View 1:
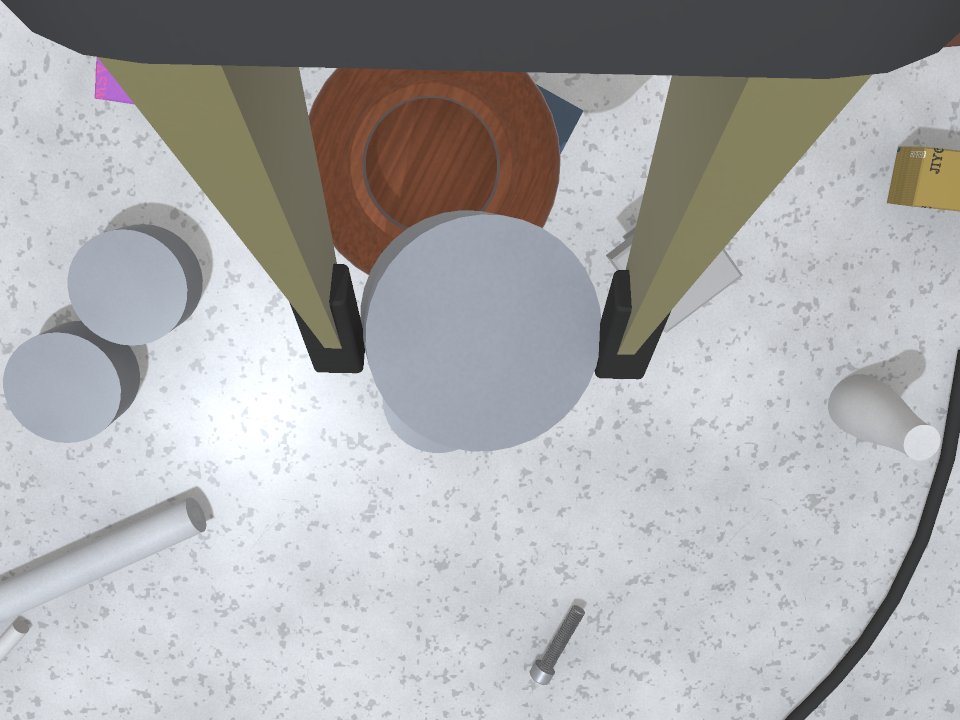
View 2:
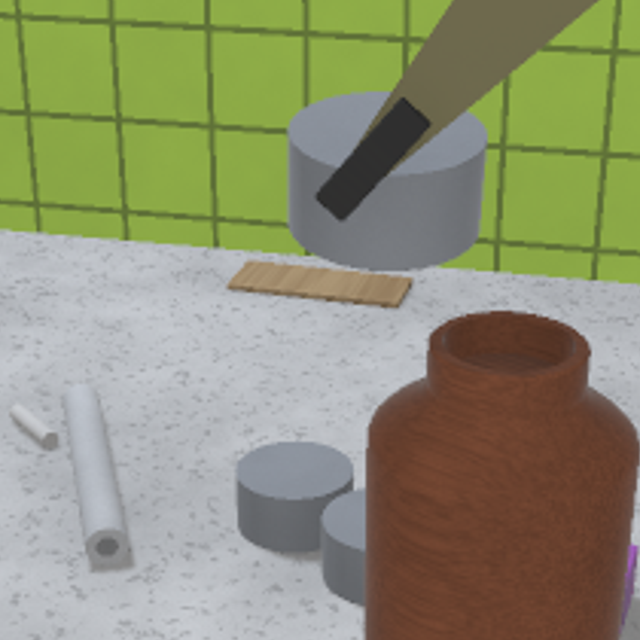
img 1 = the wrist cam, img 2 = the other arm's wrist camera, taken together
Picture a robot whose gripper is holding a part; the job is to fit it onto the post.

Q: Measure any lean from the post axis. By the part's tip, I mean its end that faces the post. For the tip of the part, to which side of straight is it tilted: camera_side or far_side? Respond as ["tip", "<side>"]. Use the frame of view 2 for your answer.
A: ["tip", "far_side"]

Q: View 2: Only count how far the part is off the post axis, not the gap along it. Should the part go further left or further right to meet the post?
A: right

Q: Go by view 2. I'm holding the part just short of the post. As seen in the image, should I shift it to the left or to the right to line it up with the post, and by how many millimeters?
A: To the right, 28.3 mm

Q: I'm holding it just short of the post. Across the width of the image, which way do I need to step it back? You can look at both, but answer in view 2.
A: To the right.

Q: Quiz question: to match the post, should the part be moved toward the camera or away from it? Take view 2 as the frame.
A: Away from it

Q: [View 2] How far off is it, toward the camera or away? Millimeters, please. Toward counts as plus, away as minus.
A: +3.3 mm

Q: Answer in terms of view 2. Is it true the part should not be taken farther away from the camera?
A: No
